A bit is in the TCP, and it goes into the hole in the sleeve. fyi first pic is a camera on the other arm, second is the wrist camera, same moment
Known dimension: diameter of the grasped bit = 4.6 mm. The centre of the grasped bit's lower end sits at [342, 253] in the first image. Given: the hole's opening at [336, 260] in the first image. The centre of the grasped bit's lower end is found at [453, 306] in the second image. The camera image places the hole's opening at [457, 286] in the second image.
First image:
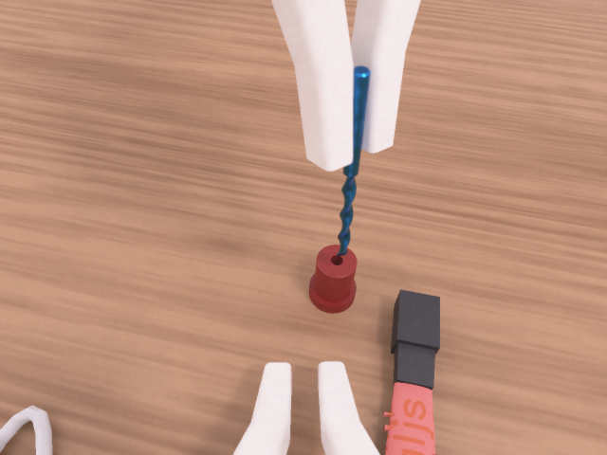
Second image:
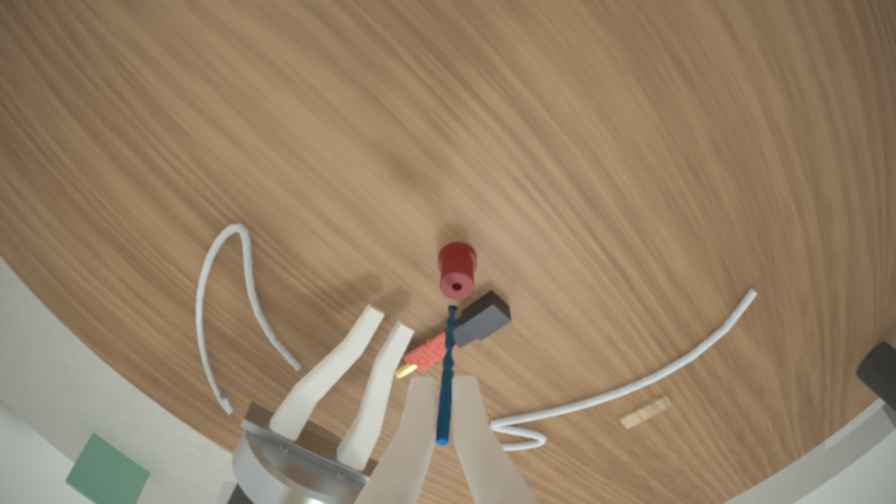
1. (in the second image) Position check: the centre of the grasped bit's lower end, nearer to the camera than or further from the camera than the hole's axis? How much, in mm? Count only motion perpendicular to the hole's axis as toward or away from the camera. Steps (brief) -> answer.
The second image: leading end at [453, 306], hole at [457, 286]
The first image: leading end at [342, 253], hole at [336, 260]
Let g be the gap along the axis, d the offset away from the second image's camera, and s the offset to the right in the second image
s ≈ -1.6 mm
In the second image it looks 9.0 mm out along the axis: 0.59 g + 0.8 d + 0.01 s = 9.0
In the first image it looks 2.7 mm out along the axis: 0.59 g - 0.58 d + 0.57 s = 2.7
Solving: g = 10.0 mm, d = 3.9 mm
Answer: 3.9 mm further
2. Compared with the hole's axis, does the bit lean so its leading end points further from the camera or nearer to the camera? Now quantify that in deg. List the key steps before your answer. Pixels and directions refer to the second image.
If it were straight, the bit would be seen about 39° from end-on
It's seen about 38° from end-on
Its back end leans 39 - 38 = 1° nearer to the camera, so its leading end points further from the camera
Answer: 1 degree further
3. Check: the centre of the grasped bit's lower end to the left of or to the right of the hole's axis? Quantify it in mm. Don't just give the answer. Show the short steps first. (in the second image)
Leading end at [453, 306], hole at [457, 286]
Gap along the axis ≈ 10.0 mm
Pushed straight in, it lands at [453, 293]
Its miss has a component of 3.5 px to the left
Scale that way ≈ 2.15 px/mm
Offset = 3.5 / 2.15 = 1.6 mm
Answer: 1.6 mm left
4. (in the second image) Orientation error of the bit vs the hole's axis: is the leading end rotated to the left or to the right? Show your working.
Leading end at [453, 306]
50 mm back along its center line: [446, 392]
If it were straight, that would be at [450, 394]
The difference has a component of 4.5 px to the left
At about 2.82 px/mm, that's 4.5 / 2.82 = 1.6 mm
Its back end leans asin(1.6 / 50) = 2° that way, so its leading end points to the right
Answer: right
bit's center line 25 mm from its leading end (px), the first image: [347, 206]
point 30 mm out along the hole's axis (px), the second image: [456, 330]
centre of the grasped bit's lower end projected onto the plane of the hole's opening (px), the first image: [339, 268]
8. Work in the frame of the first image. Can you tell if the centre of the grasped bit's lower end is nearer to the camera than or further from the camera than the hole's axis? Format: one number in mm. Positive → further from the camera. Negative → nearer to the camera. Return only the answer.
-3.9
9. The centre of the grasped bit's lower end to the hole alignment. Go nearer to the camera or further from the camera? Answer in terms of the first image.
further
